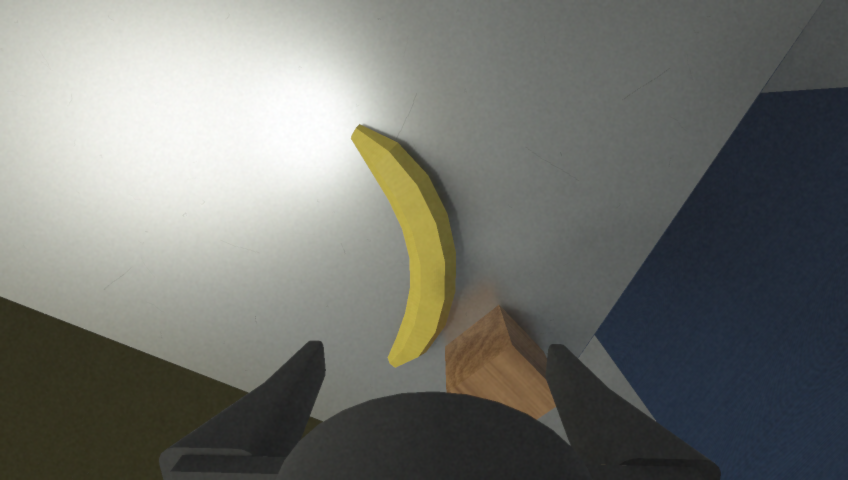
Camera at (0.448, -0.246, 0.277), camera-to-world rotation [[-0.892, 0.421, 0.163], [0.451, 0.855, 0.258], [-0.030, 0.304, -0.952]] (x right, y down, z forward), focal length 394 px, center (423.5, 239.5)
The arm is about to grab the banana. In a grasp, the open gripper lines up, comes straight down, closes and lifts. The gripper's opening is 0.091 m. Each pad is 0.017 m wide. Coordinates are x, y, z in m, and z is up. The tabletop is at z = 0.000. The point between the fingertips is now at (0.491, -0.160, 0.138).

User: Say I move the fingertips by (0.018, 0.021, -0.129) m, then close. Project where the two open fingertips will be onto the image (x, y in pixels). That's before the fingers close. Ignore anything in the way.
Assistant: (365, 286) and (488, 287)

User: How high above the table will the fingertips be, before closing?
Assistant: 0.009 m

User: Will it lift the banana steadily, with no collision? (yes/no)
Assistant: yes

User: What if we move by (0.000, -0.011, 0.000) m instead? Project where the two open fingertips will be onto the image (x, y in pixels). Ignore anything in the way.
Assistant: (310, 336) and (536, 340)

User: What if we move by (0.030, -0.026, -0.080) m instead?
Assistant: (296, 264) and (447, 266)

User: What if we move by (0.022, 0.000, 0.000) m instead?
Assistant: (281, 376) and (497, 380)

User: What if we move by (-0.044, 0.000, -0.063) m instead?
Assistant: (425, 259) and (593, 261)

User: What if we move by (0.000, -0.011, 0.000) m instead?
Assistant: (310, 337) and (536, 340)

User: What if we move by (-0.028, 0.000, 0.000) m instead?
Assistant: (385, 331) and (614, 334)

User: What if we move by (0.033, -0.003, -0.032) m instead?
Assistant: (283, 339) and (465, 342)
